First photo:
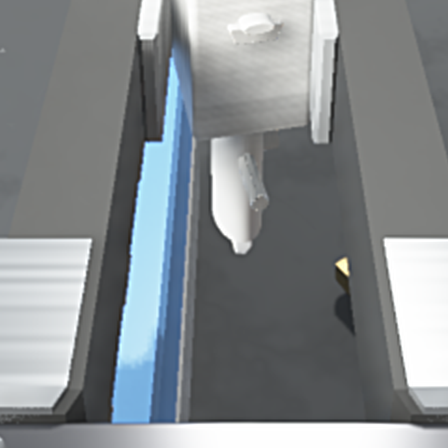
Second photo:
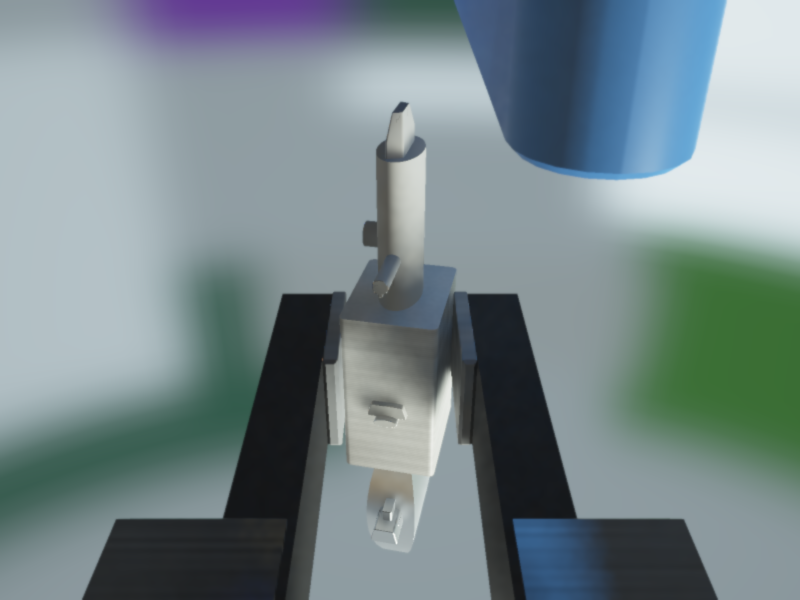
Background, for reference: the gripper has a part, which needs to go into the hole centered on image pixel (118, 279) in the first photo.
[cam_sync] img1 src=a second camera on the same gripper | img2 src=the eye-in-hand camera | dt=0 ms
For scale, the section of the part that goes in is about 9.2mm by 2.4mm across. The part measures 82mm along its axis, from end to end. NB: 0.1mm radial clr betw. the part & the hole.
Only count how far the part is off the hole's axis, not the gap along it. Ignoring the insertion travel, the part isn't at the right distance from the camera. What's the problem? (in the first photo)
It's too far from the camera.
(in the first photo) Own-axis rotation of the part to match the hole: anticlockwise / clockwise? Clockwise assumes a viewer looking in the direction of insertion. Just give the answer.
Clockwise
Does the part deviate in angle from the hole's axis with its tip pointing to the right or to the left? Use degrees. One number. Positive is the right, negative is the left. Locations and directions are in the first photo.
0
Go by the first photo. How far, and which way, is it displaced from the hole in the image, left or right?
17 mm right
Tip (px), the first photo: [237, 240]
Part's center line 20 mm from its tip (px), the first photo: [237, 135]
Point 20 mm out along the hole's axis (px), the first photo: [109, 177]
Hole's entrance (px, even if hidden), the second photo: [535, 80]
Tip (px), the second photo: [401, 107]
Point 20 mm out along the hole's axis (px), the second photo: [522, 223]
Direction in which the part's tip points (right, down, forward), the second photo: [0.00, -0.86, -0.52]
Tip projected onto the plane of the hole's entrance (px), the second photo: [401, 73]
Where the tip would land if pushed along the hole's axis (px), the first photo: [237, 261]
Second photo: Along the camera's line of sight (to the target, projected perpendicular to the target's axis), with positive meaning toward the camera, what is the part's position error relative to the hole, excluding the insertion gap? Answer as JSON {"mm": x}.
{"mm": -2}
